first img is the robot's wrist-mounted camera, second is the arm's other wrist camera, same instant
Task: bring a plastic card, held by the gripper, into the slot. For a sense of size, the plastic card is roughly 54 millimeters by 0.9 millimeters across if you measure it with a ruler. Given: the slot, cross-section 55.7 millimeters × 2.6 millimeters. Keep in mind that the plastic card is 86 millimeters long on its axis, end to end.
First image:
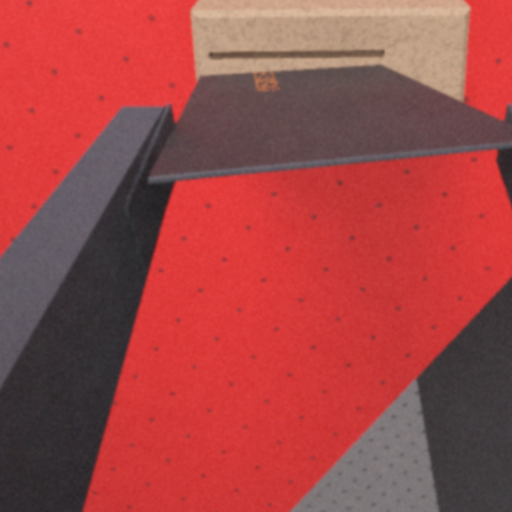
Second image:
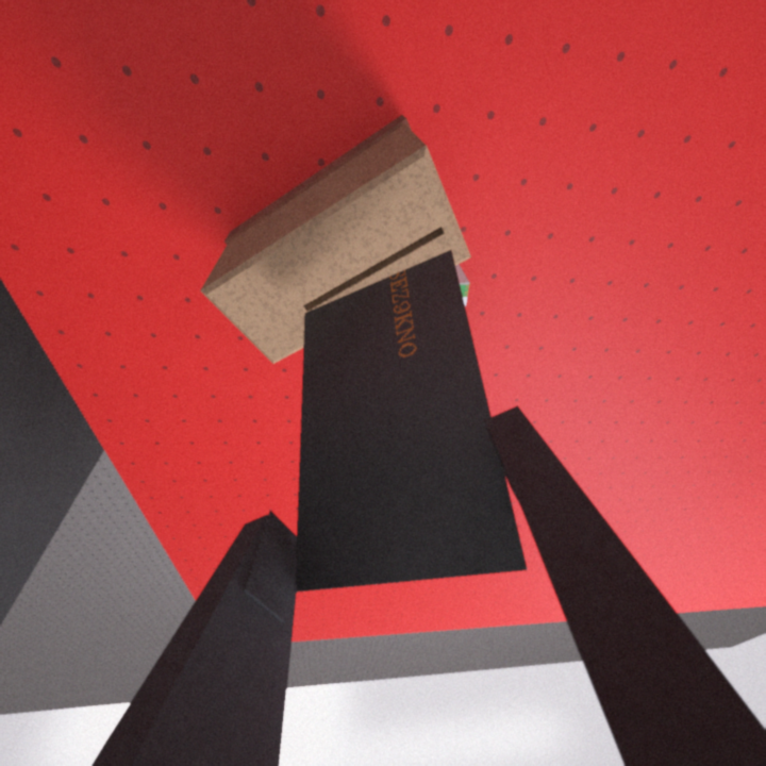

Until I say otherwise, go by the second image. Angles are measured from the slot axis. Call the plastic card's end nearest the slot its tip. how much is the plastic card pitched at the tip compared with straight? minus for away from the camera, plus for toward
+19°

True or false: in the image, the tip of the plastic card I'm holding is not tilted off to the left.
True

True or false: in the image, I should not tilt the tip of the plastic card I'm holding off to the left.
False

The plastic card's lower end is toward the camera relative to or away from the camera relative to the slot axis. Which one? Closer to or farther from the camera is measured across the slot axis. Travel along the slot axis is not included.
Toward
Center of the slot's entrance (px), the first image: (297, 55)
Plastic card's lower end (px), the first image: (293, 71)
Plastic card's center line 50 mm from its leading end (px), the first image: (319, 105)
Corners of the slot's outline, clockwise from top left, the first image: (209, 52), (384, 50), (384, 57), (209, 60)
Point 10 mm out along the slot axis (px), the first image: (295, 68)
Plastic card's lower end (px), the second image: (372, 284)
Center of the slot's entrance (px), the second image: (370, 271)
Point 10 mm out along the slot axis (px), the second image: (372, 284)
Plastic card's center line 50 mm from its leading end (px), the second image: (384, 426)
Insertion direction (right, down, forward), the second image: [-0.09, -0.66, 0.75]
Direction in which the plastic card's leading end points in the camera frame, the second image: [-0.07, -0.87, 0.49]
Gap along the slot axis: 11 mm
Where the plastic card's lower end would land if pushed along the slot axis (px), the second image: (370, 269)
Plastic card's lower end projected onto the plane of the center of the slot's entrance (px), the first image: (296, 56)
